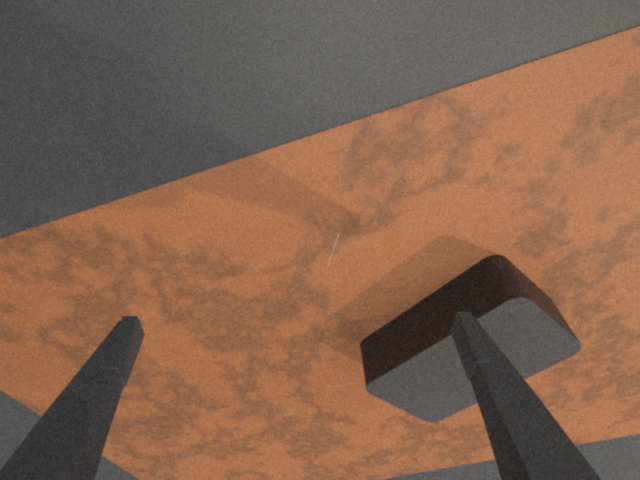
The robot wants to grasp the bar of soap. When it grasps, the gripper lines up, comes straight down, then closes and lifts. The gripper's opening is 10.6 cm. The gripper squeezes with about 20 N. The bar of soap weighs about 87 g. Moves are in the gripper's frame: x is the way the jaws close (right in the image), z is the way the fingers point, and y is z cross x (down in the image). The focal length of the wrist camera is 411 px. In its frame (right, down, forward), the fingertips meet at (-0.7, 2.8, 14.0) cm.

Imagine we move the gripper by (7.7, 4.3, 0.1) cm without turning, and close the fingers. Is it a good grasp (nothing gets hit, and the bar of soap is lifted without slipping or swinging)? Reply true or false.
false

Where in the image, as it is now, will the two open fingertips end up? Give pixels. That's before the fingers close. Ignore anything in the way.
(359, 388) and (607, 382)

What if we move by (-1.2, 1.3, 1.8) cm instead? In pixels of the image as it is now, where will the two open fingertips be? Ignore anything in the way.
(133, 311) and (403, 308)

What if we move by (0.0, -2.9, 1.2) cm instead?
(131, 235) and (461, 234)
